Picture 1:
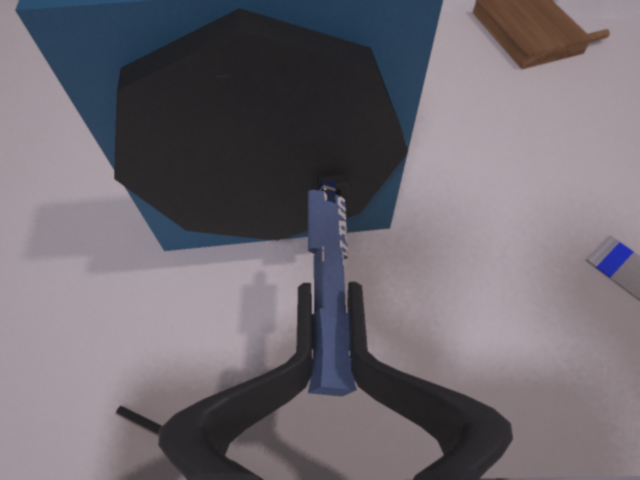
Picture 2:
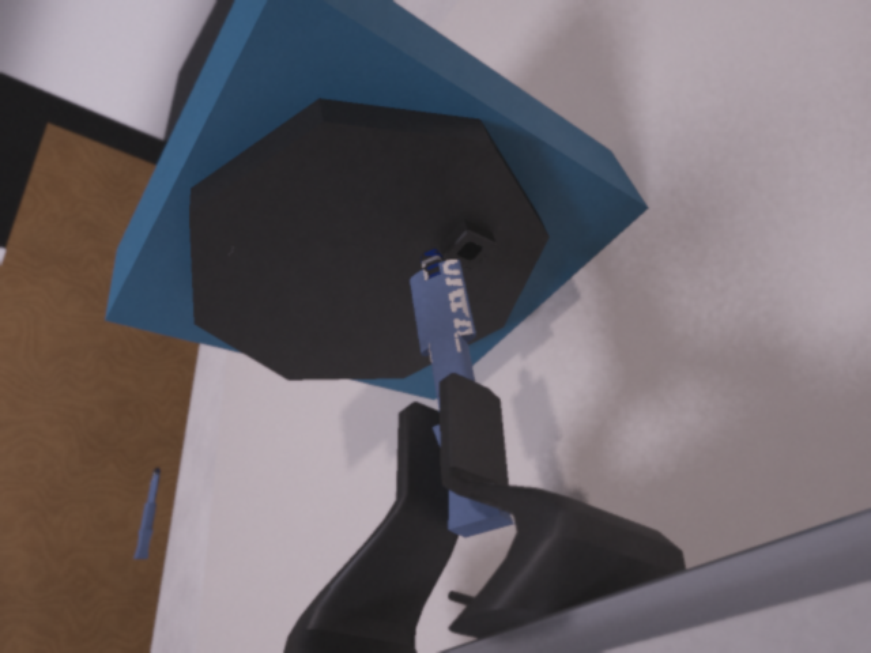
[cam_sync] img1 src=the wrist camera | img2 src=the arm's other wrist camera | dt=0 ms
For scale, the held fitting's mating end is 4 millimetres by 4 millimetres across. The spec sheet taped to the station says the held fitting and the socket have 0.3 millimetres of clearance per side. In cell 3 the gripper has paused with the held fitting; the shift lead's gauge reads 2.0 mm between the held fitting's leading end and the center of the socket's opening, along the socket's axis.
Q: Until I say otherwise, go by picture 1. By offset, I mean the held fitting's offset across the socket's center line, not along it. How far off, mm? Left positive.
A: 1.5 mm
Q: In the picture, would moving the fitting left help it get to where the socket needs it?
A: No
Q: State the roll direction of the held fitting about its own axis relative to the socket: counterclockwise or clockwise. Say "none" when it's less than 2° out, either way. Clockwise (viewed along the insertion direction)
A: Clockwise
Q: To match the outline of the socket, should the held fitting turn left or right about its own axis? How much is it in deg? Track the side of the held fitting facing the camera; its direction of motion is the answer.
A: Left, 26°
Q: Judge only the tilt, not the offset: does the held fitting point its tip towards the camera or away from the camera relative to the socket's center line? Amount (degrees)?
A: Away, 1°
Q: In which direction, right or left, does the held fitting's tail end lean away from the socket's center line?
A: Left
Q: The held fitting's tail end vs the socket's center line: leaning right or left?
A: Left
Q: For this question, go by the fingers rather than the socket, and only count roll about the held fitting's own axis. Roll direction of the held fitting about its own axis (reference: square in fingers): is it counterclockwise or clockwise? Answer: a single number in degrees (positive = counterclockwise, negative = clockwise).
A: -26
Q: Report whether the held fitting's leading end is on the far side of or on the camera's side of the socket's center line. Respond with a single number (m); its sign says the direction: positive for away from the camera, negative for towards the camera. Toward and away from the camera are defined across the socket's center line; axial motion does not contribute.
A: -0.0097
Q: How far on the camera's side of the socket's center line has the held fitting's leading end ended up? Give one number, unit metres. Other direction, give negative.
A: 0.0097
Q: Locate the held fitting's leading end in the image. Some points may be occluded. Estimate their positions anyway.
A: [326, 180]
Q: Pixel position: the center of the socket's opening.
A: [333, 194]
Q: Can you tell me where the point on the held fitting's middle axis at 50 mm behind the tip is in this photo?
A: [331, 355]
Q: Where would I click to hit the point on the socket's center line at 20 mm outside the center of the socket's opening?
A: [342, 251]
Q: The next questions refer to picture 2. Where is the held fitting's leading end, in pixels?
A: [431, 250]
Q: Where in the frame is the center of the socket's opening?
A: [470, 251]
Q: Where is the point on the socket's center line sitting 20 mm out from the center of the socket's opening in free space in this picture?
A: [494, 320]
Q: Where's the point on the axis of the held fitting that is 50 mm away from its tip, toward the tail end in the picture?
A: [472, 478]
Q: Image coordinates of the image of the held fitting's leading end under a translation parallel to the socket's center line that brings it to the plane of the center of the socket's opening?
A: [429, 244]
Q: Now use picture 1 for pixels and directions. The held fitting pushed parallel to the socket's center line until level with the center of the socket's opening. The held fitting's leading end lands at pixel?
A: [325, 175]
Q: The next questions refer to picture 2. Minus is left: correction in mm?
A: 7.9 mm
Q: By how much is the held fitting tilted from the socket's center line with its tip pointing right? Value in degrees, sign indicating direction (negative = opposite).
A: 5
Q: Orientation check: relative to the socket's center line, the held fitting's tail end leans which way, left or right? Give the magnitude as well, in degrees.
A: Left, 5°
